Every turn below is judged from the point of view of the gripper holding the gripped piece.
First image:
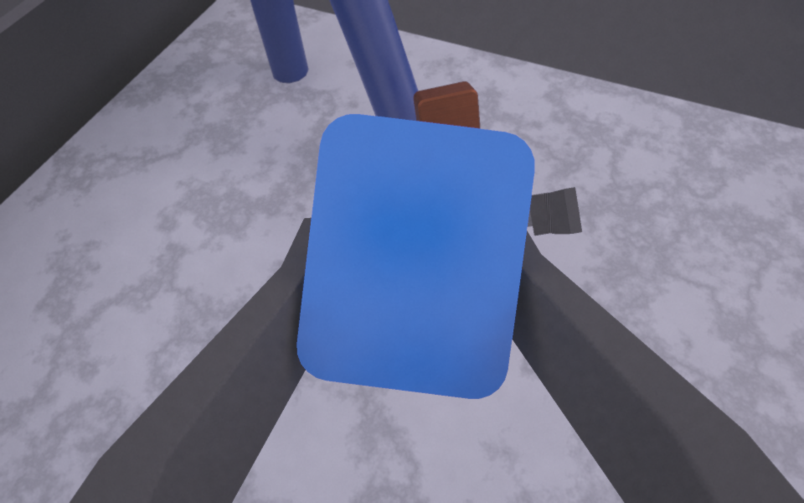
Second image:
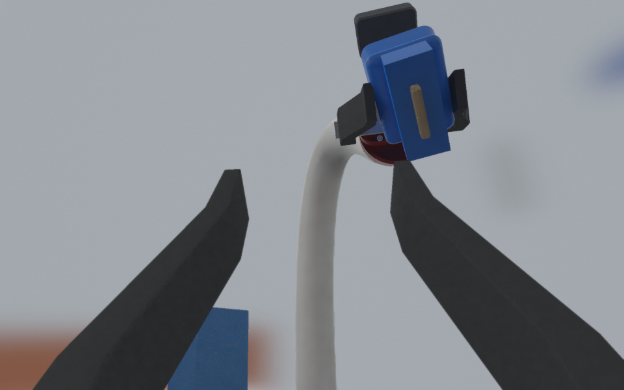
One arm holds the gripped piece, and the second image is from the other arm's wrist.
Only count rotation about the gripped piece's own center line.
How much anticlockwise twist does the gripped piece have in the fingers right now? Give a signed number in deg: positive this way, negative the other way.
-10
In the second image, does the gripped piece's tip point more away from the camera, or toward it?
Toward
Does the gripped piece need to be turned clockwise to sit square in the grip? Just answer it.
No
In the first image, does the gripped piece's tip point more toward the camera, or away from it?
Away
